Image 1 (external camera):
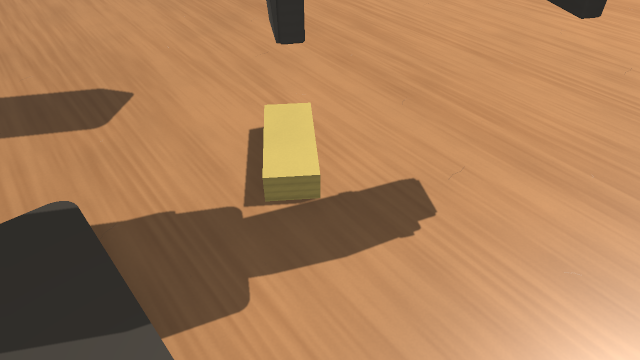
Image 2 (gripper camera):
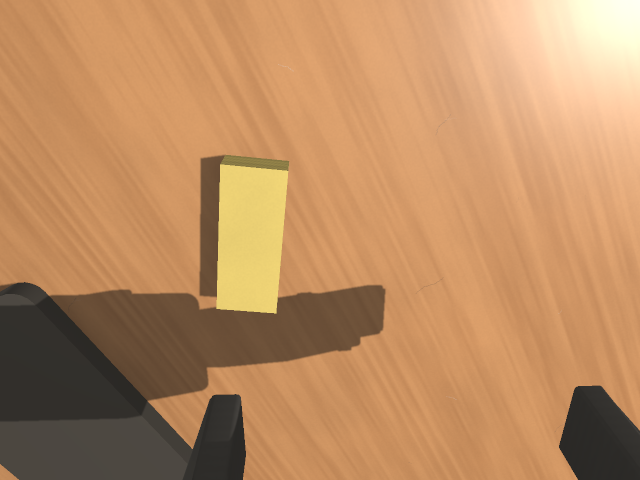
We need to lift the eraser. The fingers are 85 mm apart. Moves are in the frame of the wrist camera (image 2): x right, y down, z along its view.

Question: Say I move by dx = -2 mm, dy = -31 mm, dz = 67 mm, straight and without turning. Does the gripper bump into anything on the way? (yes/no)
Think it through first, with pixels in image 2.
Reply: Path of the gripper's tip: (406, 421) to (371, 283)
Height above the table: 67 mm to -6 mm
After 55 mm, a finger hits the eraser at (255, 284).
Answer: yes
